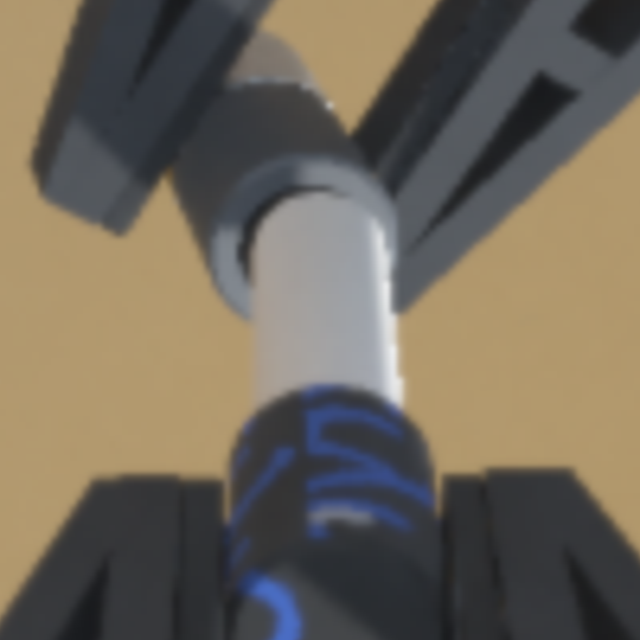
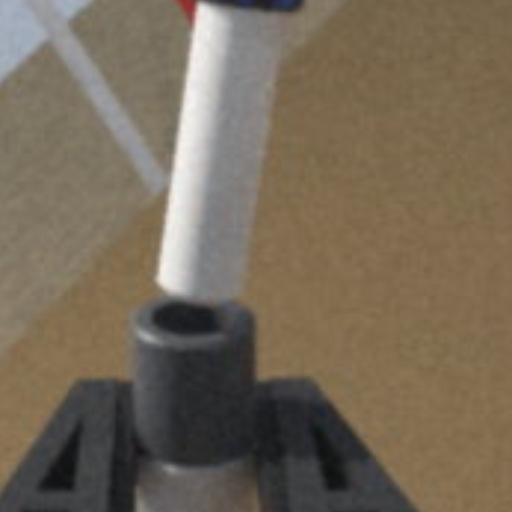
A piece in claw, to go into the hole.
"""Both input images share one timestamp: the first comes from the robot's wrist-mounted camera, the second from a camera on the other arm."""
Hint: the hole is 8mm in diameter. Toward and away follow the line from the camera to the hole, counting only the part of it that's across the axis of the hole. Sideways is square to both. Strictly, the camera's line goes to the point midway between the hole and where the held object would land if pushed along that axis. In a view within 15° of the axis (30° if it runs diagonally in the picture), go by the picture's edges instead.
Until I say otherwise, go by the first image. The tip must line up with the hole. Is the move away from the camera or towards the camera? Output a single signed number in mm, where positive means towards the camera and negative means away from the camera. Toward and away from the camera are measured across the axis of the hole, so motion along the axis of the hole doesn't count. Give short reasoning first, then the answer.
The first image: tip at [319, 246], hole at [304, 247]
The second image: tip at [198, 294], hole at [193, 317]
Let g be the gap along the axis, d the offset away from the first image's camera, and s the offset to the right in the first image
s ≈ 0.8 mm
In the first image it looks 0.4 mm out along the axis: 0.45 g + 0.89 d = 0.4
In the second image it looks 2.0 mm out along the axis: 0.9 g + 0.22 d - 0.38 s = 2.0
Solving: g = 2.8 mm, d = -1.0 mm
So: -1.0
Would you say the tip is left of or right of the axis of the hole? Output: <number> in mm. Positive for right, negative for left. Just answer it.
0.8
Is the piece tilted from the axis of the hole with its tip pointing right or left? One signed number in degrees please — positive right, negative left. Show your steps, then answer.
Tip at [319, 246]
30 mm back along its center line: [331, 506]
If it were straight, that would be at [455, 496]
The difference has a component of 113.3 px left
At about 20.81 px/mm, that's 113.3 / 20.81 = 5.4 mm
Its back end leans asin(5.4 / 30) = 10° that way, so its tip points right
So: 10
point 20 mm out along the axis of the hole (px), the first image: [385, 399]
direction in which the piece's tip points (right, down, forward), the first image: [0.06, -0.36, 0.93]
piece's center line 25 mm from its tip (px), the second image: [240, 22]
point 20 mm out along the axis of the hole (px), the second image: [190, 111]
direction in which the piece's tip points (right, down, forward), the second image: [-0.11, 0.96, 0.27]
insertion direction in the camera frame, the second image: [0.06, 0.93, 0.37]
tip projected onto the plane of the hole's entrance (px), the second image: [198, 322]
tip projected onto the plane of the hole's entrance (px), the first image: [308, 227]
